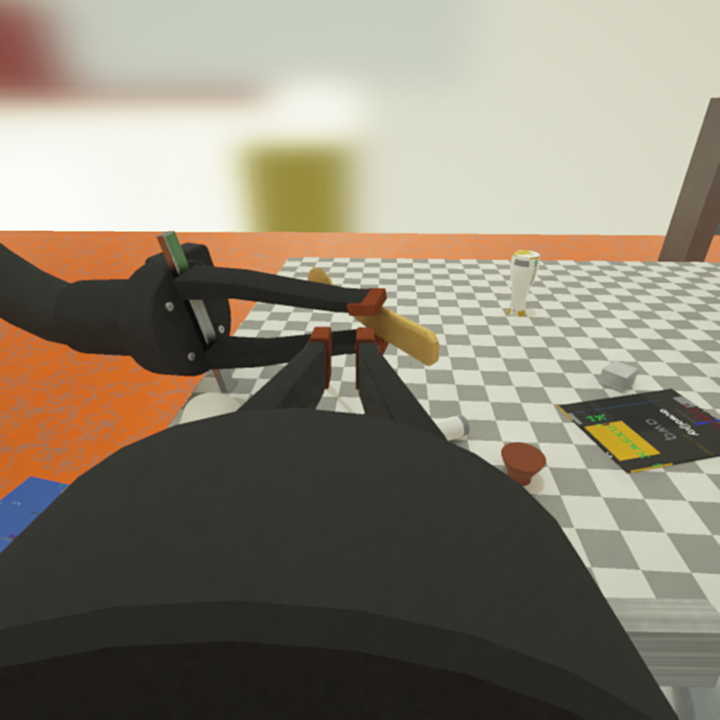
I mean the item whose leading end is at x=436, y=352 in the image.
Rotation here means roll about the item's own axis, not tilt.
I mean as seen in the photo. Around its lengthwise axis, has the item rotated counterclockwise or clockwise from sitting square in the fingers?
clockwise

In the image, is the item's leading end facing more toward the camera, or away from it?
toward
